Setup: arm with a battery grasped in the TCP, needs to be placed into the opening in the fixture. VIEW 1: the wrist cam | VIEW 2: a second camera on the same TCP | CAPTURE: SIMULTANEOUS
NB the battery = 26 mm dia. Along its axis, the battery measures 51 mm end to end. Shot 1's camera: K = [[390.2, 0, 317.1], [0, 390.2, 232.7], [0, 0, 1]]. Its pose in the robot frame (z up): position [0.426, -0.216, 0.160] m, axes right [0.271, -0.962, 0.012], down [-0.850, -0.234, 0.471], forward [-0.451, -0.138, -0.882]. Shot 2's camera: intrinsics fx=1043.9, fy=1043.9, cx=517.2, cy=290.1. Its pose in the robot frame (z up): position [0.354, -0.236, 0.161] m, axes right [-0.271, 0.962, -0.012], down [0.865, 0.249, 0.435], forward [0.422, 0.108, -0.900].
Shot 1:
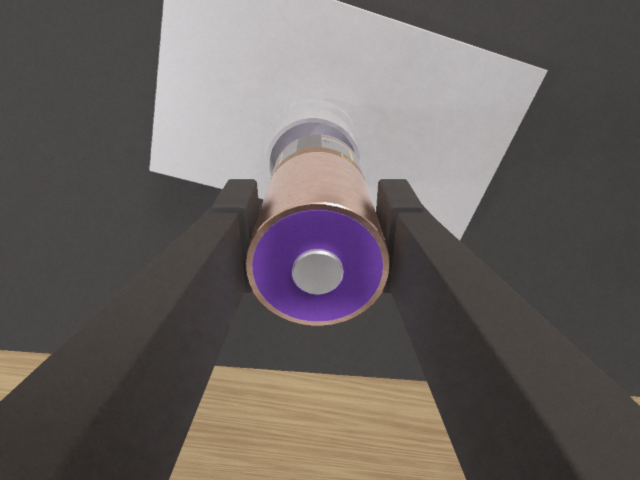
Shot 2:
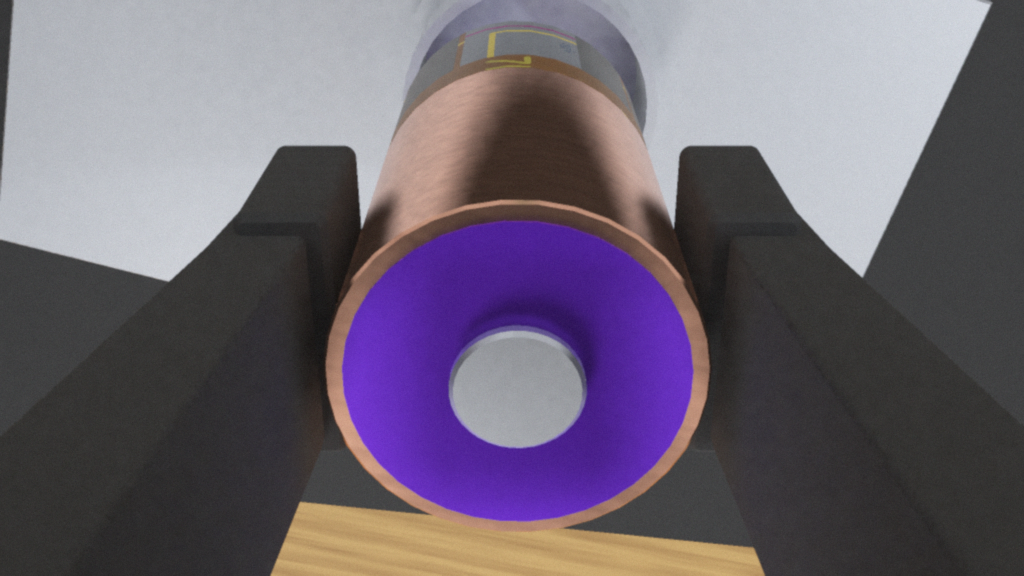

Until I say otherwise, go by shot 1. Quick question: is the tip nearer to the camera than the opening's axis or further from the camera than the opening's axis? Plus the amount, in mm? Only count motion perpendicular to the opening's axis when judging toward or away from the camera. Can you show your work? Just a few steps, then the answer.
Shot 1: tip at (317, 178), opening at (313, 166)
Shot 2: tip at (517, 139), opening at (529, 110)
Let g be the gap along the axis, d the offset away from shot 1's camera, and s the offset to the right in shot 1
s ≈ 1.3 mm
In shot 1 it looks 3.5 mm out along the axis: 0.32 g + 0.95 d - 0.02 s = 3.5
In shot 2 it looks 3.2 mm out along the axis: 0.28 g - 0.96 d + 0.02 s = 3.2
Solving: g = 11.2 mm, d = 0.0 mm
Final answer: 0.0 mm
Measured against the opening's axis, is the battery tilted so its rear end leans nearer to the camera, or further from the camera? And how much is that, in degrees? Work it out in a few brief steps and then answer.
If it were straight, the battery would be seen about 20° from end-on
It's seen about 19° from end-on
Its rear end leans 20 - 19 = 1° nearer to the camera, so its tip points further from the camera
Final answer: nearer, 1°
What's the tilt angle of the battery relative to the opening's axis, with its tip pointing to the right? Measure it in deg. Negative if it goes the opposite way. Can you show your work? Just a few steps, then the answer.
Tip at (317, 178)
50 mm back along its center line: (317, 270)
If it were straight, that would be at (320, 275)
The difference has a component of 3.2 px to the left
At about 5.56 px/mm, that's 3.2 / 5.56 = 0.6 mm
Its rear end leans asin(0.6 / 50) = 1° that way, so its tip points to the right
Final answer: +1
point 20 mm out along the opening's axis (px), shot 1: (313, 190)
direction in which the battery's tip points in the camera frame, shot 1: [0.00, -0.45, 0.89]
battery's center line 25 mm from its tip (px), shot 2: (517, 231)
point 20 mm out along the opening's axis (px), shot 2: (529, 165)
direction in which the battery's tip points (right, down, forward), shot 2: [0.00, -0.45, 0.89]
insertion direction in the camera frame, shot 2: [0.01, -0.44, 0.90]
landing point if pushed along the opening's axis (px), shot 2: (518, 111)
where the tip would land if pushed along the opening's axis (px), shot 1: (317, 166)
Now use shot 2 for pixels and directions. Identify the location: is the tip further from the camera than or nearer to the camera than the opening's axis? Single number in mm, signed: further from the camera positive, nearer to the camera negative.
+0.1
